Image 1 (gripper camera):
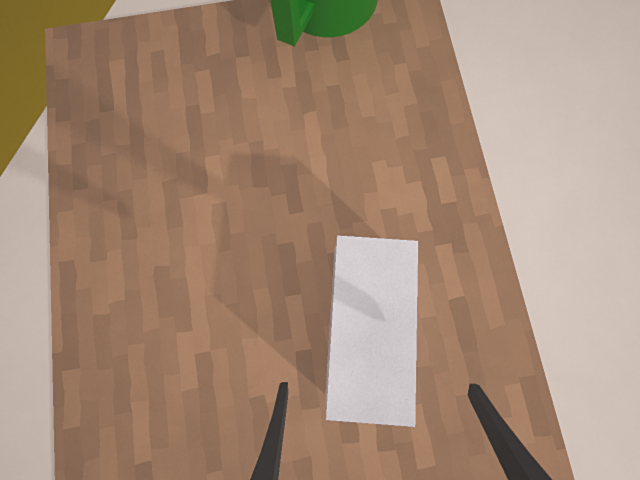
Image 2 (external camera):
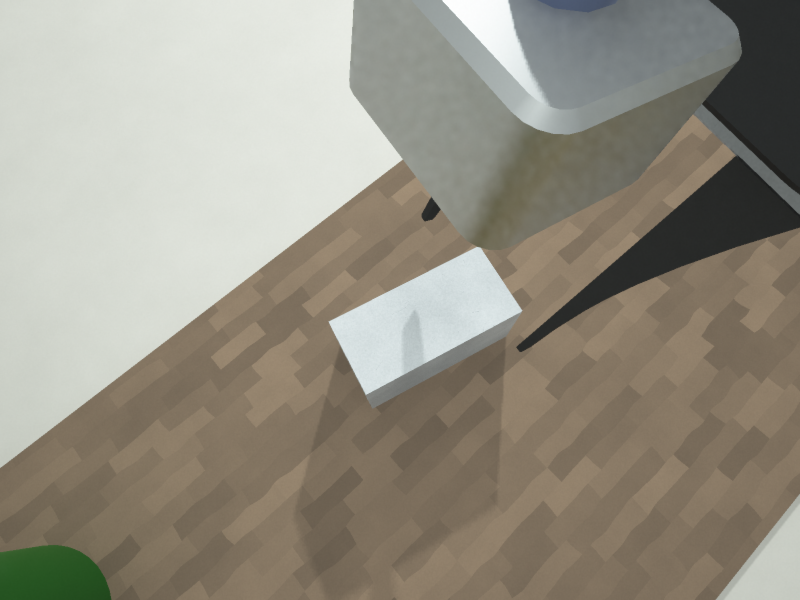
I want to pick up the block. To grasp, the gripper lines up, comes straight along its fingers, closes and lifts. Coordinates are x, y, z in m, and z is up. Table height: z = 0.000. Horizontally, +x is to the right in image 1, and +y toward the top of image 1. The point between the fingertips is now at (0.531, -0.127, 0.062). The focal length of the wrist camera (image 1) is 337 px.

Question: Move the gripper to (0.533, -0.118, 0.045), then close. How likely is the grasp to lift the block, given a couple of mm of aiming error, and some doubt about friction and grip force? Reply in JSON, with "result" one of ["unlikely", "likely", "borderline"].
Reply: {"result": "borderline"}

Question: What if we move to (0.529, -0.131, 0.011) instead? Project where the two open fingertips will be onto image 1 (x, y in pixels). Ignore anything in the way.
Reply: (295, 373) and (425, 374)

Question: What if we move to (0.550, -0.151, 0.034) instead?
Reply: (336, 428) and (490, 430)

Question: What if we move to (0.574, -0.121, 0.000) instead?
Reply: (376, 350) and (498, 351)
